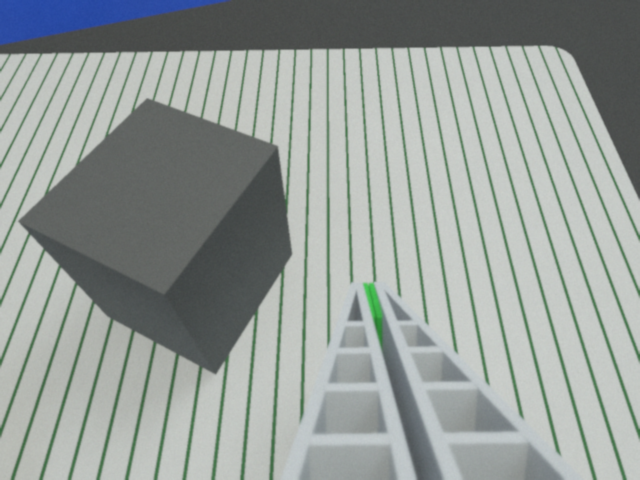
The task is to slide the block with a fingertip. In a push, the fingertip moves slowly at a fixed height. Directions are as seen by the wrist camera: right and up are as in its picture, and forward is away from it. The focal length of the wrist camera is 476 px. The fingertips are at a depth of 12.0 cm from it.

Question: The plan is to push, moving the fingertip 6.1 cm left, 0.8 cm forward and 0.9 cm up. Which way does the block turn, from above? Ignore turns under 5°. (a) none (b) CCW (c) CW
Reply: c
